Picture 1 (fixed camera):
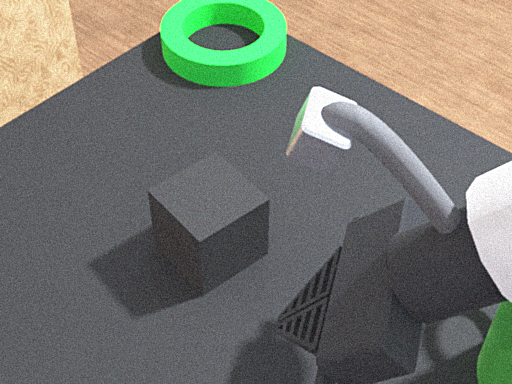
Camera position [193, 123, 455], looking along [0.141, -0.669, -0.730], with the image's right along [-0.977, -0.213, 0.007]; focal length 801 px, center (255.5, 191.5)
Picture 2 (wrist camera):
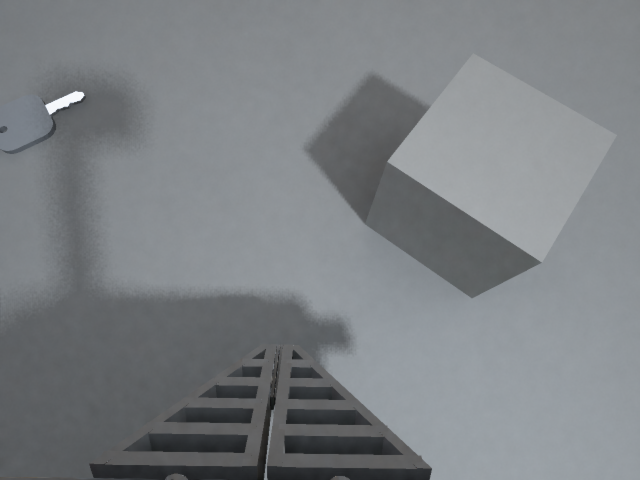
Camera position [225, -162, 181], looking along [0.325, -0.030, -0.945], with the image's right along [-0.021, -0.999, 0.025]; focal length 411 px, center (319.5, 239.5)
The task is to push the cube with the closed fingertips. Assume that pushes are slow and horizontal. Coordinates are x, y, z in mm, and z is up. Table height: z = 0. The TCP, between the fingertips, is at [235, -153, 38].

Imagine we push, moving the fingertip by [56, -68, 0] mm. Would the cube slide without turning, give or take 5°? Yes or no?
Yes
